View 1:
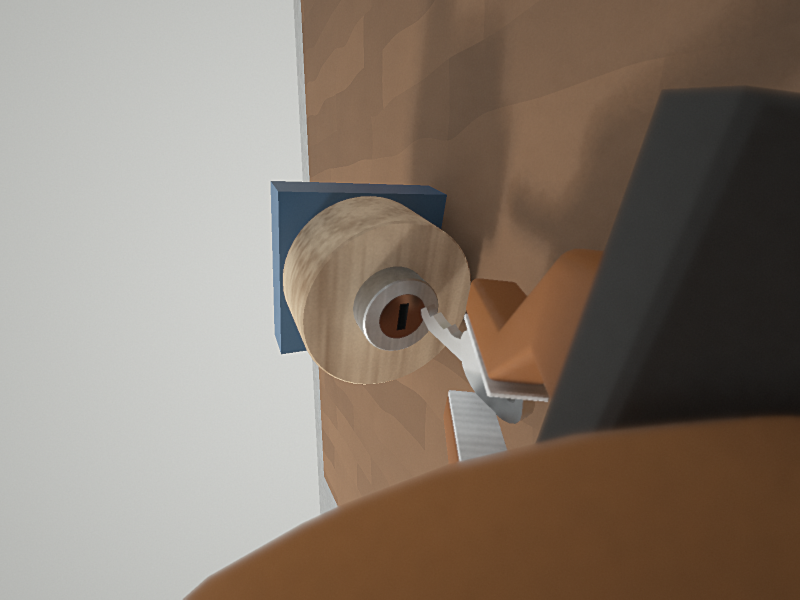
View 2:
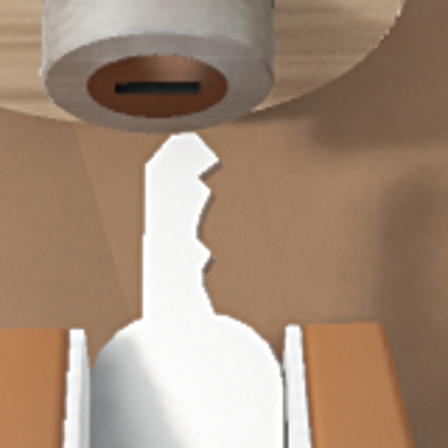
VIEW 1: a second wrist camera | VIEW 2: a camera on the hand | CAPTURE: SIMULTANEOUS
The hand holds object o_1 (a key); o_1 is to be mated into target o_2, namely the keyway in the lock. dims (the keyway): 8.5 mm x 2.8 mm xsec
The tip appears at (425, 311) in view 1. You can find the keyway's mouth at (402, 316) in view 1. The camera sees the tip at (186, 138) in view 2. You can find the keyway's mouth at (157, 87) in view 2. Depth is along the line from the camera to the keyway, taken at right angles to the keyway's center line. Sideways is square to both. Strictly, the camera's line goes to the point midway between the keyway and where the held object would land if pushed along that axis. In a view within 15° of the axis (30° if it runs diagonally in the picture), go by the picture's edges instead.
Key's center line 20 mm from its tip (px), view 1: (470, 350)
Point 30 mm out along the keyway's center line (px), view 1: (460, 383)
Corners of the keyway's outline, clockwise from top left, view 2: (114, 82), (200, 81), (200, 93), (115, 94)
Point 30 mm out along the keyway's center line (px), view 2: (155, 385)
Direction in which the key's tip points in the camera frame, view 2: [0.01, -1.00, 0.10]
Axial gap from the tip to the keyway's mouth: 3 mm
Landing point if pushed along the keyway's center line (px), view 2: (186, 109)
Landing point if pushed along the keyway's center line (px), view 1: (420, 305)
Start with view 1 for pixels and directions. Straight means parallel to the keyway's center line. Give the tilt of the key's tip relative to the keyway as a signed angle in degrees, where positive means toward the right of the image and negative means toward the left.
-3.3°
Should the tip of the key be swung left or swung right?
It should be swung right.
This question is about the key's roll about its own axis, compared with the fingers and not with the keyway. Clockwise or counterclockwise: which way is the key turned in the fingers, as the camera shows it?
counterclockwise
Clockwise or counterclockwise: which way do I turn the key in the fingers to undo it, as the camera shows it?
clockwise
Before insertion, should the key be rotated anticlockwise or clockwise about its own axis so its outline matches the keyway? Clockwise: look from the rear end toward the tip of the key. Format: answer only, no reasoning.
Clockwise
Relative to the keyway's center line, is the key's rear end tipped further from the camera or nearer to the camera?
Further
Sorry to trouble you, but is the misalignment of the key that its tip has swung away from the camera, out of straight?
No
